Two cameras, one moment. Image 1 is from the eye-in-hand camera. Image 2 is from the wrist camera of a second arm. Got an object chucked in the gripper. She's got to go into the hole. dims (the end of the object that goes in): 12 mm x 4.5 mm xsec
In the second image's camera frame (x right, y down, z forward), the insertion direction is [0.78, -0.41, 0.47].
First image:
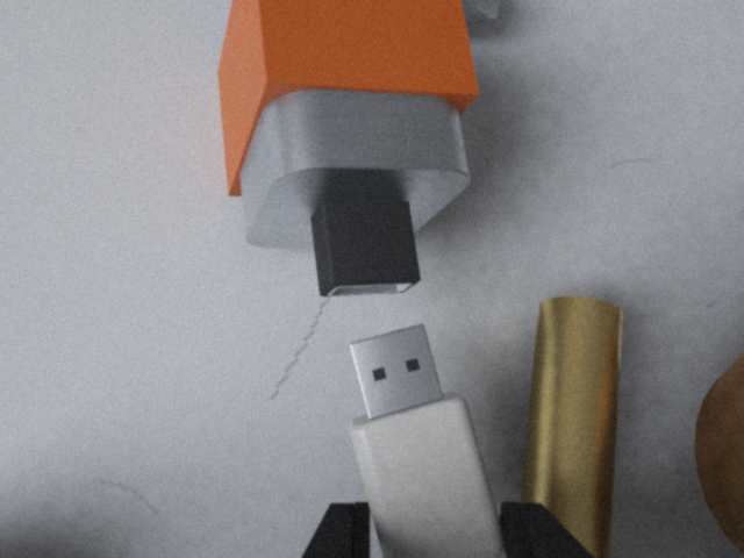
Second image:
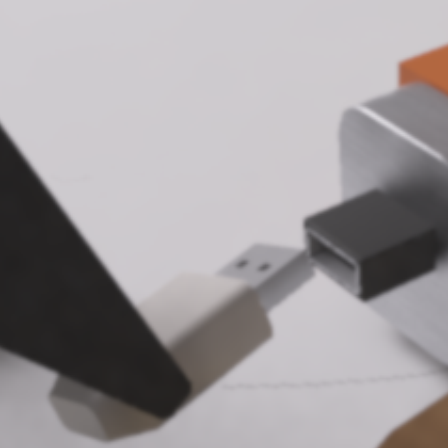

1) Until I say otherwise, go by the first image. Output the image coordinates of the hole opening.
(370, 289)

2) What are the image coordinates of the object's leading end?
(385, 333)

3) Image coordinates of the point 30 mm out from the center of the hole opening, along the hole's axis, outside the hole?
(395, 477)

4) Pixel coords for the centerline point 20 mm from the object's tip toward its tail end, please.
(418, 458)

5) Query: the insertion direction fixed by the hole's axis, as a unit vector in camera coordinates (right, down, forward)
[-0.13, -0.96, 0.24]

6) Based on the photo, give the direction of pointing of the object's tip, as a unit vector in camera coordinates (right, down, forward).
[-0.26, -0.96, 0.05]

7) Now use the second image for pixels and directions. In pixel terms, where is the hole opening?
(332, 261)

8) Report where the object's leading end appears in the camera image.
(286, 257)

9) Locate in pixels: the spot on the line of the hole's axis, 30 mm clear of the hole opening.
(161, 336)

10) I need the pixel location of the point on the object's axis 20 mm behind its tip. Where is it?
(188, 333)

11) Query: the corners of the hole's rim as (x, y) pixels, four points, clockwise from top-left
(307, 229), (356, 265), (357, 292), (309, 256)

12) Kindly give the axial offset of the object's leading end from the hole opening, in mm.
8.1

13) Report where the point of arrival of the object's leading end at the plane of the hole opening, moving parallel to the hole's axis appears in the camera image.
(331, 238)

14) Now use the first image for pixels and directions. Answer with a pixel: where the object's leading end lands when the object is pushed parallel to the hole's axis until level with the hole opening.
(378, 283)

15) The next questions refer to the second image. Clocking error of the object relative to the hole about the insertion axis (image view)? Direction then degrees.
CCW 18 deg

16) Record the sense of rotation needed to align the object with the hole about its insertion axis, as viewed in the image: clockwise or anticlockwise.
clockwise

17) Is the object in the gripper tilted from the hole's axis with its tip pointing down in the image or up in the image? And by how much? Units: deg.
12° up

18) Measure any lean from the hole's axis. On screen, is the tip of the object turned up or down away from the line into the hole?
up

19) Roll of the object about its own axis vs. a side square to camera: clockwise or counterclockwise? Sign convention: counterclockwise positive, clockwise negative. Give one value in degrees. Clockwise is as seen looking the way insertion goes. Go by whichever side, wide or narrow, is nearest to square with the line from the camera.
-26

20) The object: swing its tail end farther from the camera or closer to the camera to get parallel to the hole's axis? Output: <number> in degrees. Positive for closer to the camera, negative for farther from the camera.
-4

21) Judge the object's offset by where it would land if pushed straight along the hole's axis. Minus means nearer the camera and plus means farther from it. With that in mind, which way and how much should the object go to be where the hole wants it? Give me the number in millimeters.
+2.5 mm

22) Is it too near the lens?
Yes
